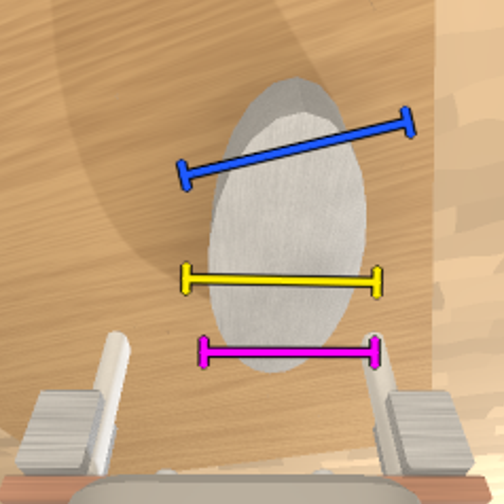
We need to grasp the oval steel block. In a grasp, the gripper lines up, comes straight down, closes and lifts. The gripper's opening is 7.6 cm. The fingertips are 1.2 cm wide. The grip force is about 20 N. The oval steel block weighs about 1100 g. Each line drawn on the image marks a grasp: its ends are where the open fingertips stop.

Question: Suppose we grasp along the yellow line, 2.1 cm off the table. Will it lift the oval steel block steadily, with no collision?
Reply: Yes
